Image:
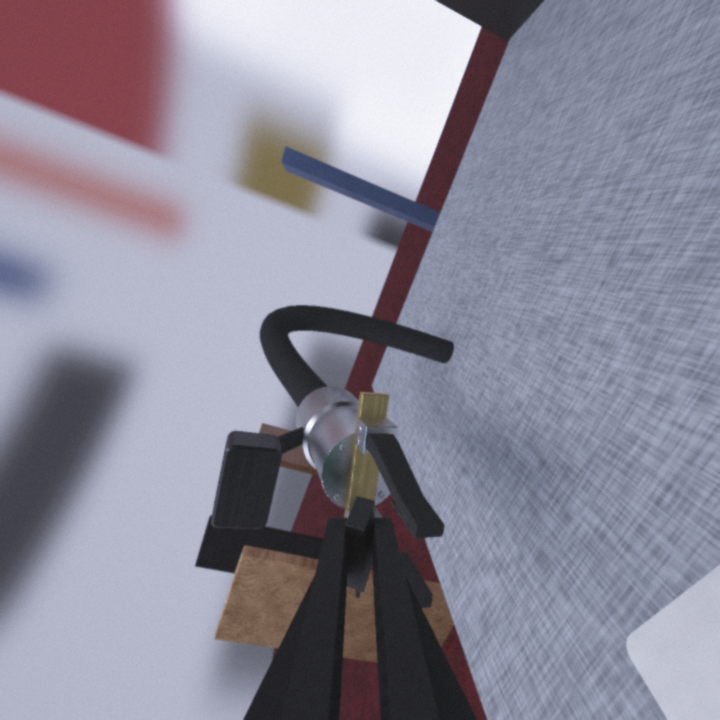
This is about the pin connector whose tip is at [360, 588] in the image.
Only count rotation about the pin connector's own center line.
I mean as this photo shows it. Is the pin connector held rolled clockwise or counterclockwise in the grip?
clockwise
